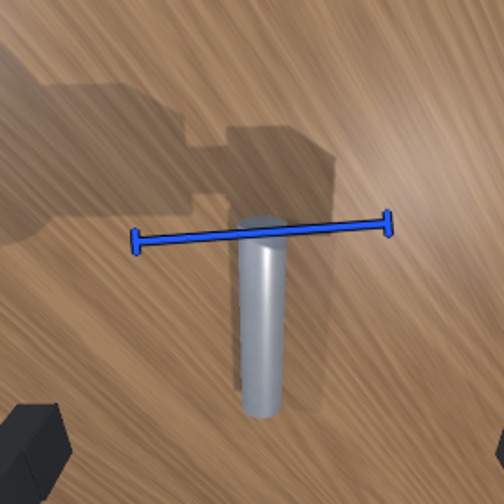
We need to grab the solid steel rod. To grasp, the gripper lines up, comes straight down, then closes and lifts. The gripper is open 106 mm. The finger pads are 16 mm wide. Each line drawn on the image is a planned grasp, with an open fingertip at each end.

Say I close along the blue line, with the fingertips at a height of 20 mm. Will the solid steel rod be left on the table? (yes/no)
yes
